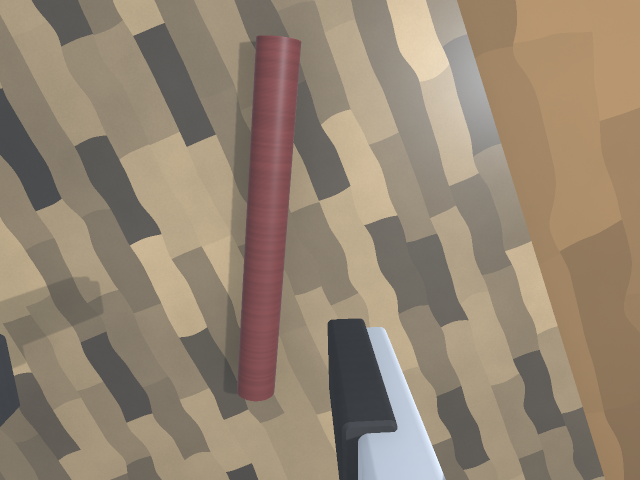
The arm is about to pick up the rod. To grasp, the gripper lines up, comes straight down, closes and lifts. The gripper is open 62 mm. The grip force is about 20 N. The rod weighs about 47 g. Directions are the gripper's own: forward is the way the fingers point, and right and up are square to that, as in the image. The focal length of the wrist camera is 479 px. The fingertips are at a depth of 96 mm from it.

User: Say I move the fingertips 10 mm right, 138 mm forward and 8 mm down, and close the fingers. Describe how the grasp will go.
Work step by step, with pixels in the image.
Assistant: Open fingertips: [202, 235] and [331, 230]
Their height above the table: 9 mm
Way in: clear.
The fingers overlap it by 10 mm from their tips.
Width at the pads: 20 mm
Once gripped, the pads press on it about 5° from head-on.
Weight: about 47 g
Center of mass: [266, 231], 1 mm horizontally from the middle of where it's gripped
The pads can hold that.
Answer: It's held firmly, and lifts cleanly.

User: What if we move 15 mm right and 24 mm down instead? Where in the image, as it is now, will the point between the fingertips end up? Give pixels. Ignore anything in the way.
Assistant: [253, 462]

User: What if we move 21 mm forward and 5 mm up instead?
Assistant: [193, 299]
